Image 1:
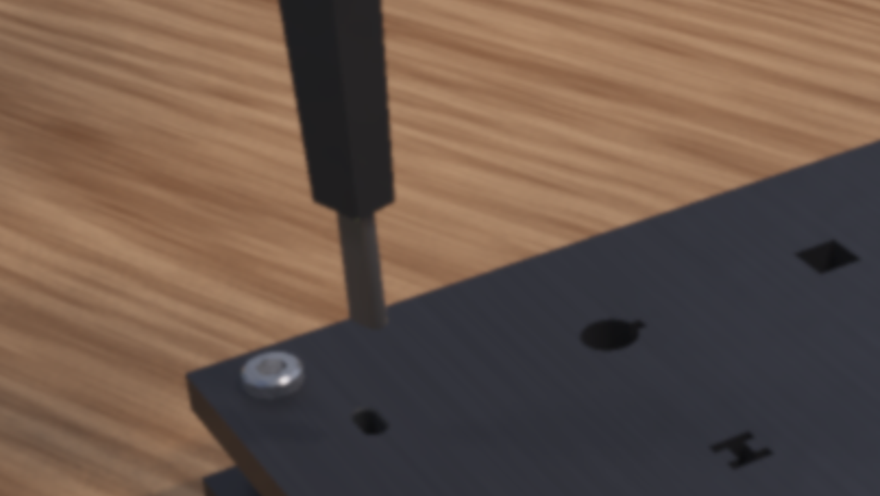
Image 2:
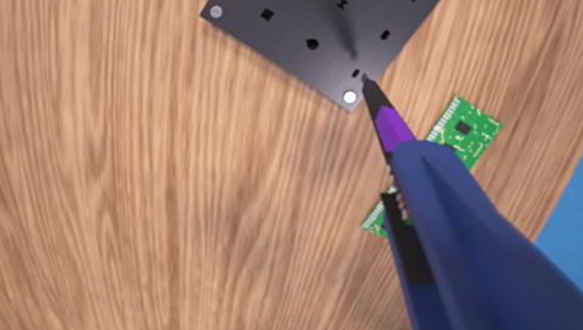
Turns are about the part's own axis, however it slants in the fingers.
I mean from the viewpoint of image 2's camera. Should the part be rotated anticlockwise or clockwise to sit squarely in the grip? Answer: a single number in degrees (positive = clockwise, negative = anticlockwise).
-16
